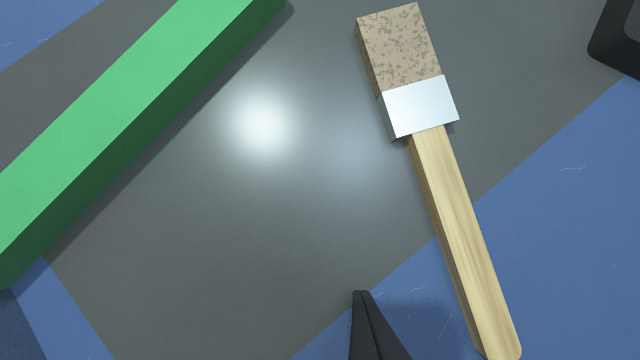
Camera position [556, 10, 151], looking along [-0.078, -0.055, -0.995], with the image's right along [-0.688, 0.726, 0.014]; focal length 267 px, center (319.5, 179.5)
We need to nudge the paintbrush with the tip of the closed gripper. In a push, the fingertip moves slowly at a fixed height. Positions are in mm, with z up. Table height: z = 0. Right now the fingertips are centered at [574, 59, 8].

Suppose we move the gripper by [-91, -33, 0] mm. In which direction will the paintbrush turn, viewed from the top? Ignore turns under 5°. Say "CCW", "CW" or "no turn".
no turn
